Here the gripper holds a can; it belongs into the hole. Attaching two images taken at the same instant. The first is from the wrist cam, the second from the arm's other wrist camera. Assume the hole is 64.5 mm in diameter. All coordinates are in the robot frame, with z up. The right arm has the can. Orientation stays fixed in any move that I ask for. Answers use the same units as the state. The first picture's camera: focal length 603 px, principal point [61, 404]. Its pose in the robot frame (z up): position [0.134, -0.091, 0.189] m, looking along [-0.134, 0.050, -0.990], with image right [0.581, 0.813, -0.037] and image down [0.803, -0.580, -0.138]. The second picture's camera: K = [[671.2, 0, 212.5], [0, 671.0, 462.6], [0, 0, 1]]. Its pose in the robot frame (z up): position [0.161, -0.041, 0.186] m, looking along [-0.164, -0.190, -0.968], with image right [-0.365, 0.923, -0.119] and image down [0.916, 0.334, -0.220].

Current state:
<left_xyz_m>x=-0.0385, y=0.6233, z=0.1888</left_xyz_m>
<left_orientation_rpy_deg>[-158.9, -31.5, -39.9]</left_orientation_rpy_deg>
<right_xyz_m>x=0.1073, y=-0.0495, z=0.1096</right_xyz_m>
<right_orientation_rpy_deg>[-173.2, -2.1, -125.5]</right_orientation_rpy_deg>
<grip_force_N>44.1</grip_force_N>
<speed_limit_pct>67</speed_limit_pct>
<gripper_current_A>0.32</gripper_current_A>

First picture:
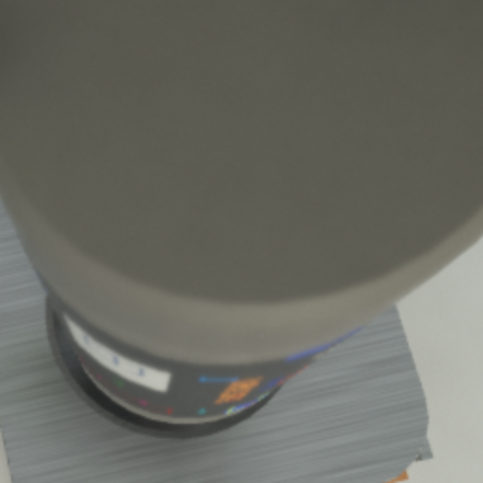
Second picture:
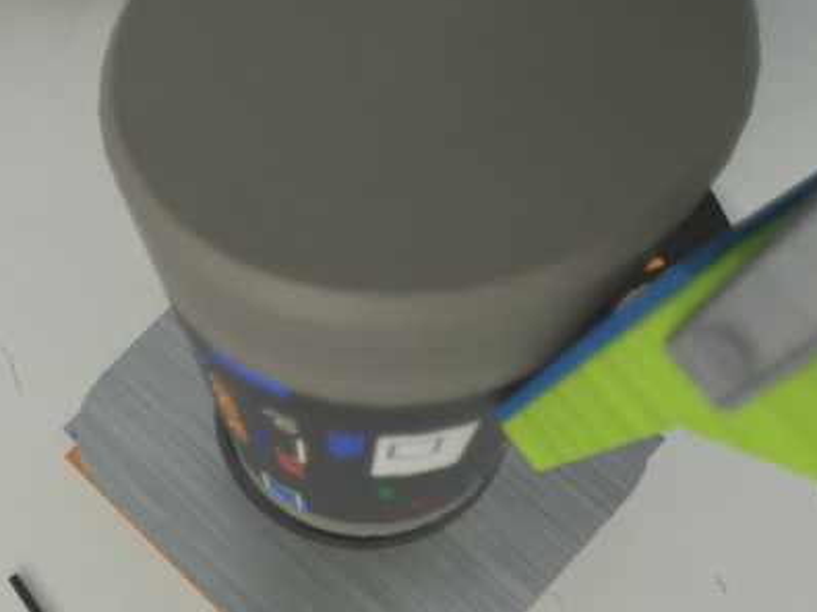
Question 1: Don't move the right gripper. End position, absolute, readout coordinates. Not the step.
x=0.1073, y=-0.0495, z=0.1096
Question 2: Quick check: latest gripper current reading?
0.32 A
